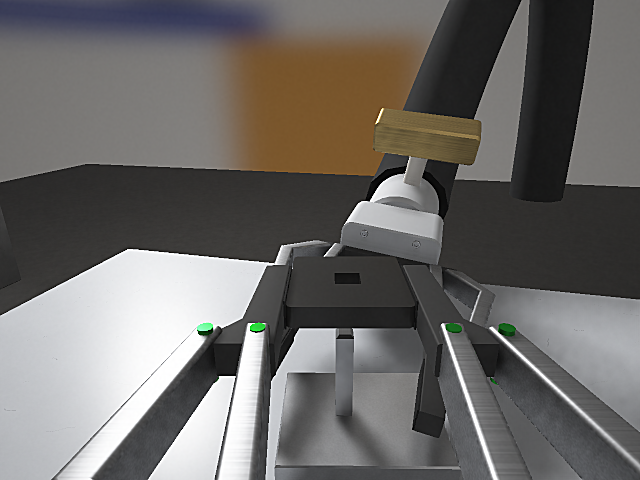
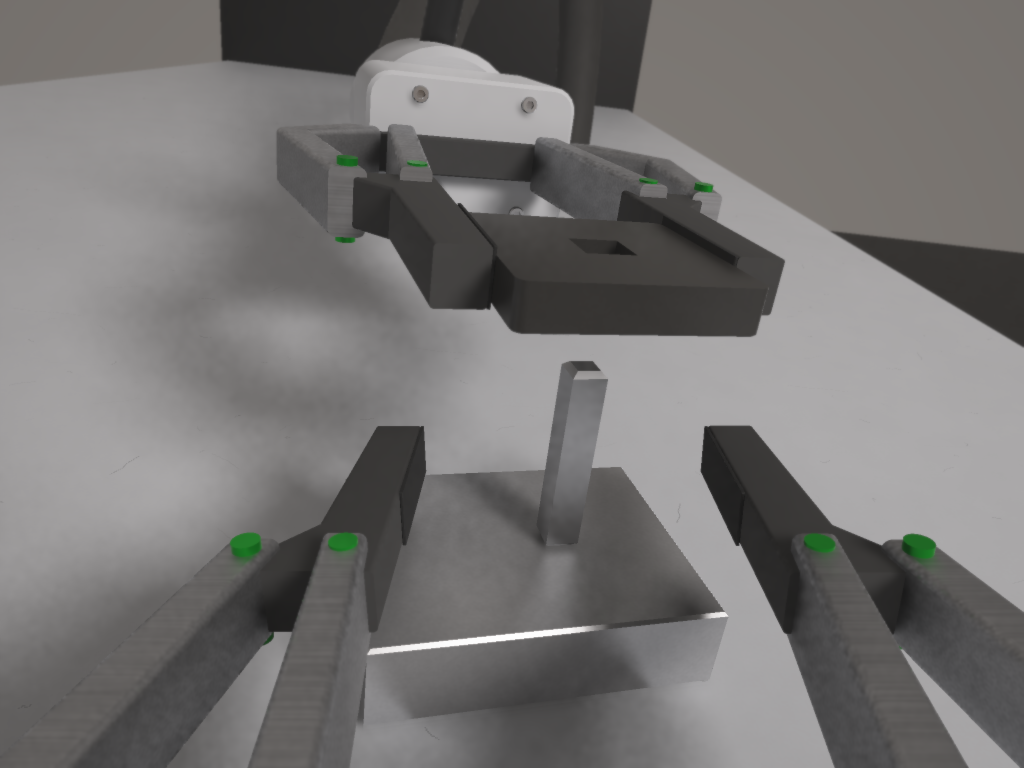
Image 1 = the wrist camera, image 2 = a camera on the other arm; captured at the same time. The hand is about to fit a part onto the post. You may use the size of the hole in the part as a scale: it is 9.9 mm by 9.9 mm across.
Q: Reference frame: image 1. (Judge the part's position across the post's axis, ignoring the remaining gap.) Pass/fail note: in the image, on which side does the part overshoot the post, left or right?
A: Right
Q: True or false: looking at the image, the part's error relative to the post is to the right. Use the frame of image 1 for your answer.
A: True
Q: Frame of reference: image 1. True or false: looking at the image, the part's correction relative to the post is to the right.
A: False
